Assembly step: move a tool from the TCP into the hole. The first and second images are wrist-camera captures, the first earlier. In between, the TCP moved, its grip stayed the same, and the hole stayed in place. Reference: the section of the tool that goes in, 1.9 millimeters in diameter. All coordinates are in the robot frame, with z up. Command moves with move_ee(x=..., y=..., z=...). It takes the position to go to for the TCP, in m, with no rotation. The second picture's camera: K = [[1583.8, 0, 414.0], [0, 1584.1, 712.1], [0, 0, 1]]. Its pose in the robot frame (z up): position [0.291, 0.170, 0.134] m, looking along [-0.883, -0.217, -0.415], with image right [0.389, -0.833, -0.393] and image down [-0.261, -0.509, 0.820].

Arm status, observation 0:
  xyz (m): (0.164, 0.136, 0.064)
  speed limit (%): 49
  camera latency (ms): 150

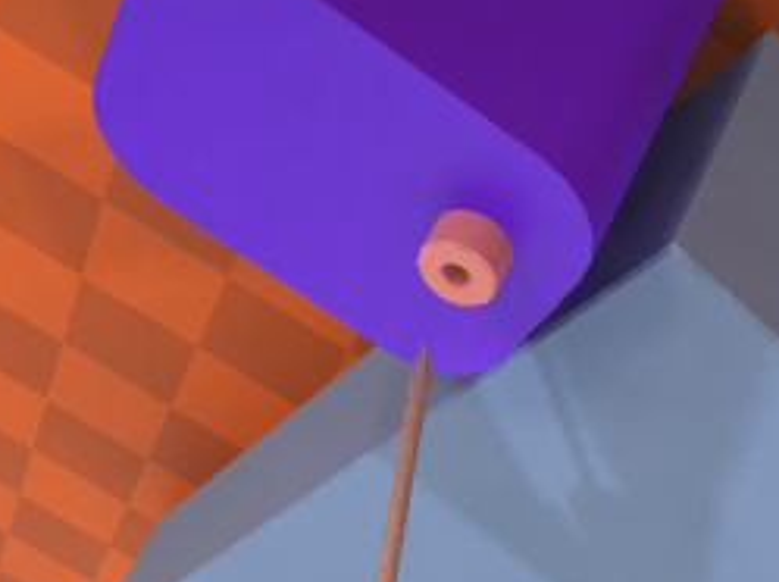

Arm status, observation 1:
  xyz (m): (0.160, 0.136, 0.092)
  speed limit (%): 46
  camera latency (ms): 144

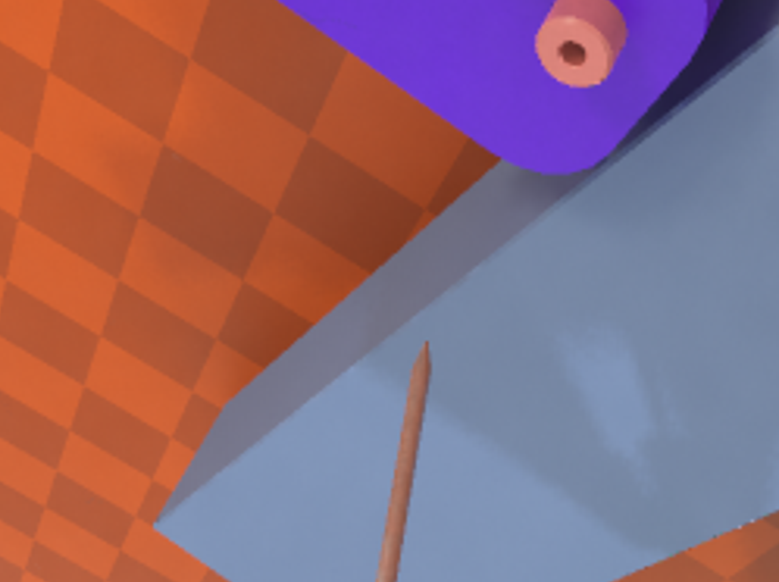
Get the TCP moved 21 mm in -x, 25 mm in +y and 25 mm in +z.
move_ee(x=0.139, y=0.161, z=0.117)
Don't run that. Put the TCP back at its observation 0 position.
move_ee(x=0.164, y=0.136, z=0.064)
